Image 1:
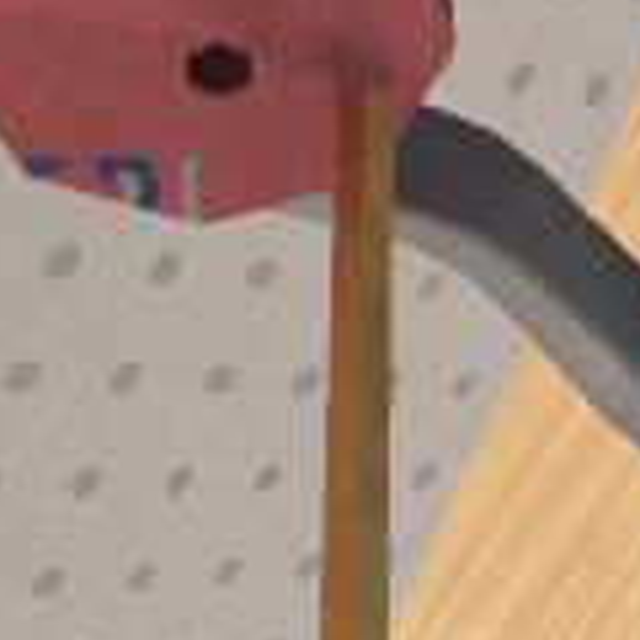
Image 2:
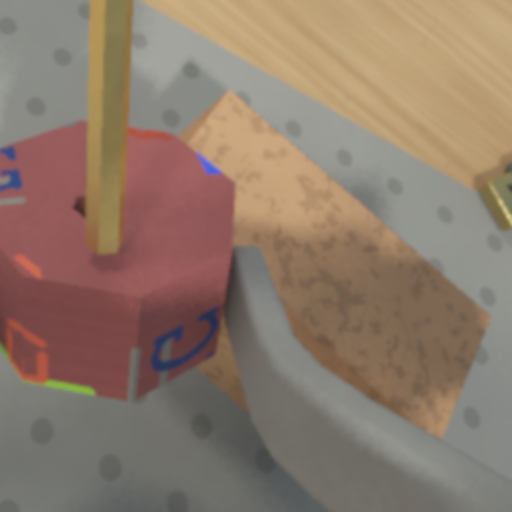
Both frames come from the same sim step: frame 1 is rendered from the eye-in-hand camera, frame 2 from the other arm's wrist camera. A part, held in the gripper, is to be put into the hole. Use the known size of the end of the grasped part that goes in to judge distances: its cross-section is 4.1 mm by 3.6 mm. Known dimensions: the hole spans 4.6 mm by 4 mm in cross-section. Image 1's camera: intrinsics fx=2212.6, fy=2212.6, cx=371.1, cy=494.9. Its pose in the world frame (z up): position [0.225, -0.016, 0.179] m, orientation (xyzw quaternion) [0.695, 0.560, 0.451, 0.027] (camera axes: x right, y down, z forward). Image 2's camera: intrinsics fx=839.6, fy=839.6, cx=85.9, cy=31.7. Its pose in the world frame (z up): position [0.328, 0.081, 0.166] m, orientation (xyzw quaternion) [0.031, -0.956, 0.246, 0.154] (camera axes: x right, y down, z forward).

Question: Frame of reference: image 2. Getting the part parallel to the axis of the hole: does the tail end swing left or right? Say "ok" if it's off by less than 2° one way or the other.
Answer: ok

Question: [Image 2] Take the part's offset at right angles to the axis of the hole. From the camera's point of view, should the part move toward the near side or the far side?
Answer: Toward the far side.

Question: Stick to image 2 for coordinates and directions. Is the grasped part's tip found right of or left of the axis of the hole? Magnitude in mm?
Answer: right, 1.6 mm

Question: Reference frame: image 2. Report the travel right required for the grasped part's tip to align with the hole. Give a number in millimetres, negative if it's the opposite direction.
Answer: -1.6
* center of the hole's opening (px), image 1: [218, 71]
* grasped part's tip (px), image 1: [364, 104]
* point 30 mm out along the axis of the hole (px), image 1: [212, 446]
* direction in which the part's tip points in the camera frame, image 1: [0.01, -0.81, 0.58]
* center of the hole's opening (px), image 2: [91, 204]
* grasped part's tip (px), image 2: [104, 244]
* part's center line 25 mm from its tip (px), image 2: [110, 32]
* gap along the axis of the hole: 2.3 mm
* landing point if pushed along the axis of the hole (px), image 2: [103, 260]
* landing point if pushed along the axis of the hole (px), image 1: [363, 79]

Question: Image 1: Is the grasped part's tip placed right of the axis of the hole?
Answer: yes

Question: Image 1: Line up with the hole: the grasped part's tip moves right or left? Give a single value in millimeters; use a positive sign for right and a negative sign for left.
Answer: -9.3
